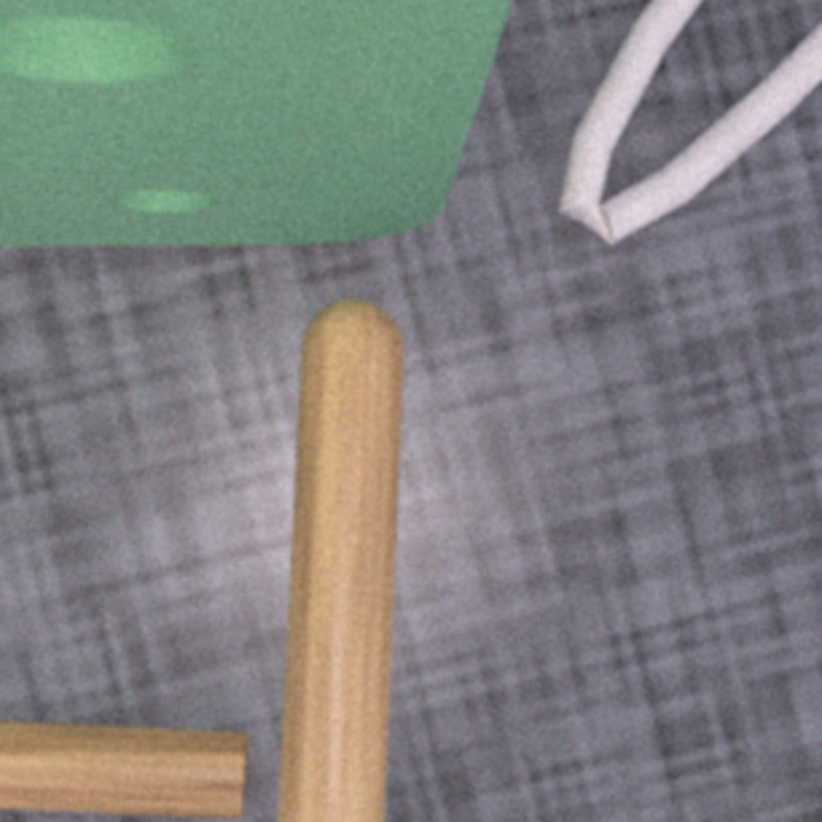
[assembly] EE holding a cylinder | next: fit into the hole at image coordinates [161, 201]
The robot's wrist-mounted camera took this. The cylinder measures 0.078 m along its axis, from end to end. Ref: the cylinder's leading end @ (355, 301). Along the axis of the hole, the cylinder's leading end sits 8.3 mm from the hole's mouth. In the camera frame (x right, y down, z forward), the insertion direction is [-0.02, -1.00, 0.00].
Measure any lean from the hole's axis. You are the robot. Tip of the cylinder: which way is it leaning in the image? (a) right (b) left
a
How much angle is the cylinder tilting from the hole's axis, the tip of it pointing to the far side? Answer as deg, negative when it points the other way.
4
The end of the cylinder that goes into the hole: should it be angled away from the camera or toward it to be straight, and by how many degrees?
Toward the camera, 4°
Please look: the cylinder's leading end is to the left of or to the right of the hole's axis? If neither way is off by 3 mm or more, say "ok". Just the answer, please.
Right
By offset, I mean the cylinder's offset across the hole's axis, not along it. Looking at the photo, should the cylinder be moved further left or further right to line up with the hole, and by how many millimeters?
Further left, 14.0 mm
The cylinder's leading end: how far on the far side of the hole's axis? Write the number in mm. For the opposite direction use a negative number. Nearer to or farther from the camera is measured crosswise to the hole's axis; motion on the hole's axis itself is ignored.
-6.1
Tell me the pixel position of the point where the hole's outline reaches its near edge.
(157, 190)
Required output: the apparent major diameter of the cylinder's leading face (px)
47 px
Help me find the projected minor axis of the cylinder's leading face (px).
10 px
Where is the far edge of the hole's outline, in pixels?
(164, 211)
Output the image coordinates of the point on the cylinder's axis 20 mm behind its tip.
(342, 580)
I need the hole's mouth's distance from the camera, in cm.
12.4 cm
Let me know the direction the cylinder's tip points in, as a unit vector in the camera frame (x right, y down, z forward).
[0.04, -1.00, 0.07]
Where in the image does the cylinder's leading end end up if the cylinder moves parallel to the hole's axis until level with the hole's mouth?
(353, 185)
